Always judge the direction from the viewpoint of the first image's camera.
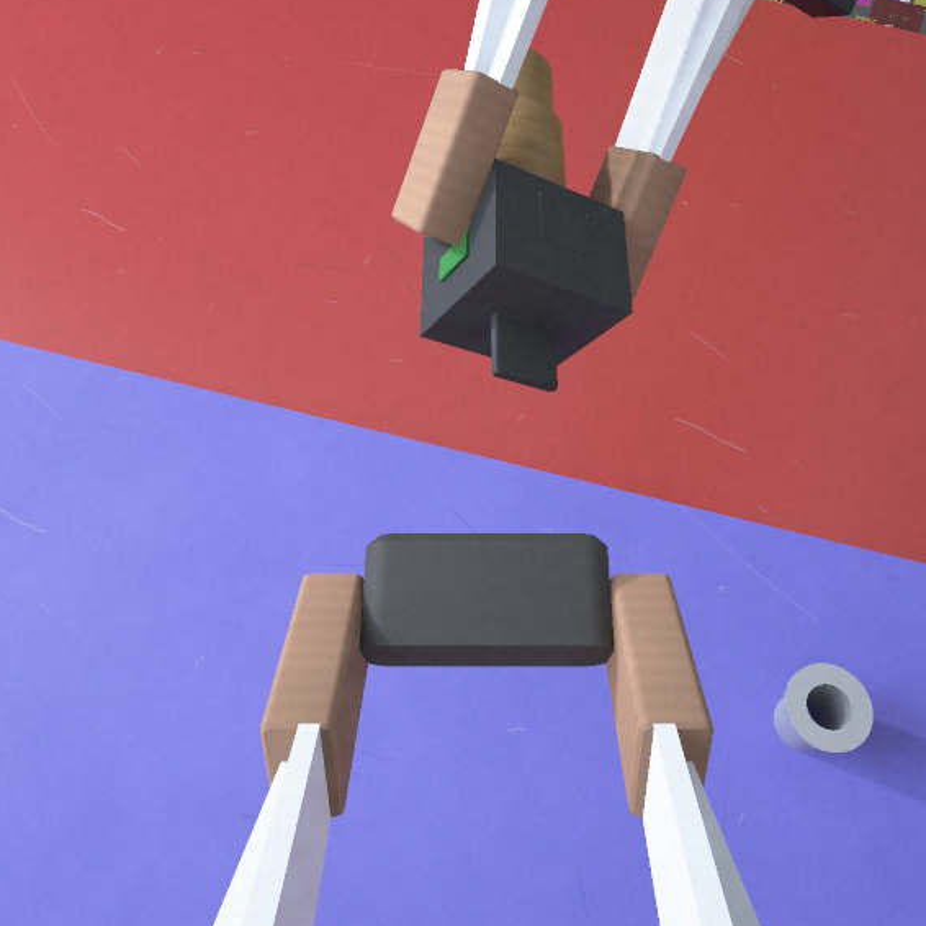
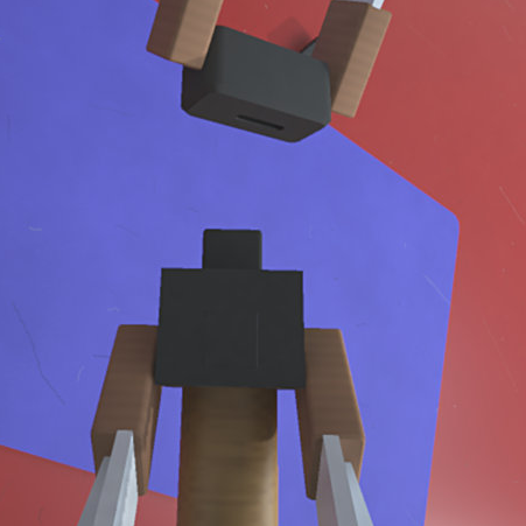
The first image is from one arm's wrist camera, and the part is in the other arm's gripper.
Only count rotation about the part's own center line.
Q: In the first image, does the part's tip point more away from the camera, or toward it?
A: toward
